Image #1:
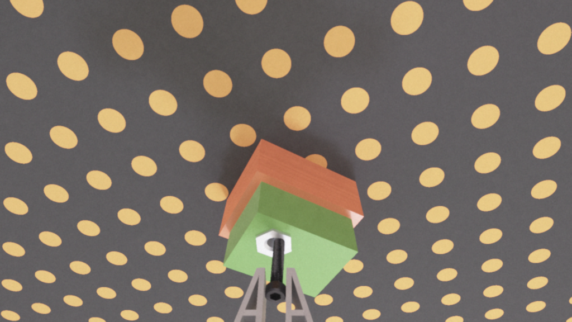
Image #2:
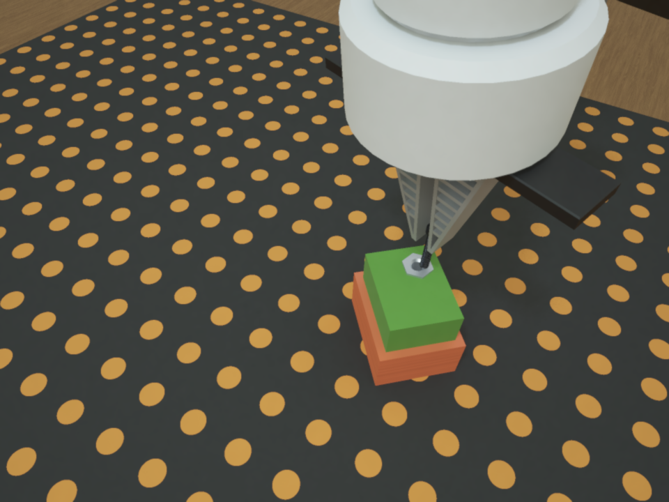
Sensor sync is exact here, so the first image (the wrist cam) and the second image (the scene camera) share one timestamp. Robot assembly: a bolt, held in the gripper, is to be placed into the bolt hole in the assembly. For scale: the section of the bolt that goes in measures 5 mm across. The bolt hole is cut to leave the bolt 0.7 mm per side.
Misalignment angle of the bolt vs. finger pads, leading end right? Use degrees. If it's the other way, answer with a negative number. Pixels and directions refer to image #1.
1

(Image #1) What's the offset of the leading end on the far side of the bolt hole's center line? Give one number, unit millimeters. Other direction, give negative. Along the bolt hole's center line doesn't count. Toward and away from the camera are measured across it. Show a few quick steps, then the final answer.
Image #1: leading end at (279, 242), bolt hole at (273, 244)
Image #2: leading end at (423, 265), bolt hole at (417, 264)
Let g be the gap along the axis, d the offset away from image #1's camera, and s the offset to the right in image #1
s ≈ 2.3 mm
In image #1 it looks -1.3 mm out along the axis: 0.74 g + 0.68 d - 0.01 s = -1.3
In image #2 it looks 0.4 mm out along the axis: 0.65 g - 0.61 d - 0.46 s = 0.4
Solving: g = 0.2 mm, d = -2.1 mm
Answer: -2.1

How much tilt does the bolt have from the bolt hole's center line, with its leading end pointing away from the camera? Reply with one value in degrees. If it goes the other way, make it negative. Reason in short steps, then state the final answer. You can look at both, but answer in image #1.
Leading end at (279, 242)
20 mm back along its center line: (276, 279)
If it were straight, that would be at (277, 281)
The difference has a component of 2.2 px toward the camera
At about 1.68 px/mm, that's 2.2 / 1.68 = 1.3 mm
Its tail end leans asin(1.3 / 20) = 4° that way, so its leading end points away from the camera
Answer: 4
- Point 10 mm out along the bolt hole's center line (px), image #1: (272, 263)
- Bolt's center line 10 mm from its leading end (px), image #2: (427, 252)
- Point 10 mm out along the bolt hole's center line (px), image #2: (420, 252)
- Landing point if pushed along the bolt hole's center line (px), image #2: (423, 265)
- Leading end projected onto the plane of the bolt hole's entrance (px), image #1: (279, 241)

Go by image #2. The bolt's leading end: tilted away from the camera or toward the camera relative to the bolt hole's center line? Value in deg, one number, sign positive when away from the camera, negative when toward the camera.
-4
